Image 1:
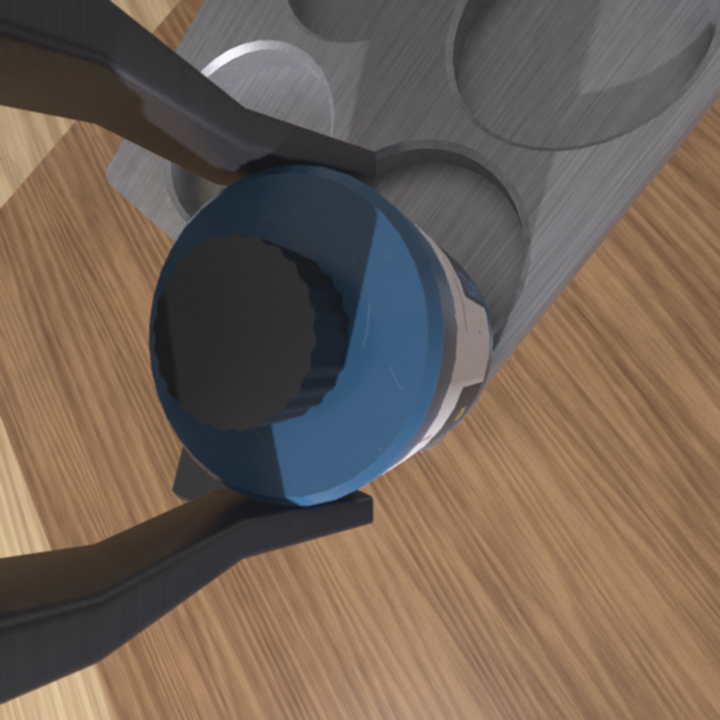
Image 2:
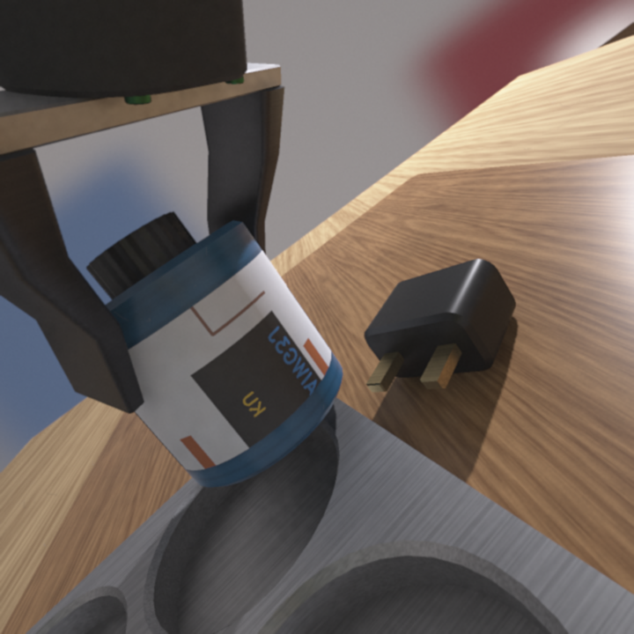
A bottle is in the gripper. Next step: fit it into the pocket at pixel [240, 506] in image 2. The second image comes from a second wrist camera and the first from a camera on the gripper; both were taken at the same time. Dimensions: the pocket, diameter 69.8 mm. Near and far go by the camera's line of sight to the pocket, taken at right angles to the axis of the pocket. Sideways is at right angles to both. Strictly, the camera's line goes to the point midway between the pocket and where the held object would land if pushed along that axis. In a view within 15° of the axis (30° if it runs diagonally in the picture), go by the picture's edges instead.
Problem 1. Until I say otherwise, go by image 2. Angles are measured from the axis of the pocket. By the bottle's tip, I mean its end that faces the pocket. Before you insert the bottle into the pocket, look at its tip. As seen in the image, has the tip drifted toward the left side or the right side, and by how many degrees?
The left side, 4.5 degrees

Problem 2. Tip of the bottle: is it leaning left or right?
Left.

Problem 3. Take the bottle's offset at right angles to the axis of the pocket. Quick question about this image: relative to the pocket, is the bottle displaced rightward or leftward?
It's displaced rightward.

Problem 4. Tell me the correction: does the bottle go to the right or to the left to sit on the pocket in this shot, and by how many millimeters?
To the left, 25.5 millimeters

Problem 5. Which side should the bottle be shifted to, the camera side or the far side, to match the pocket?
The camera side, 12.4 mm.

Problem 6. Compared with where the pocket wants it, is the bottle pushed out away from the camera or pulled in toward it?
Pushed out

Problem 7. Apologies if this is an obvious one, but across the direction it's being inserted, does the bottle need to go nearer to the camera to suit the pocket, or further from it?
nearer

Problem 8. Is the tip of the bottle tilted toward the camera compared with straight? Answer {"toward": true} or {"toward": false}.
{"toward": true}

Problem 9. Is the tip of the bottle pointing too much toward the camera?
Yes
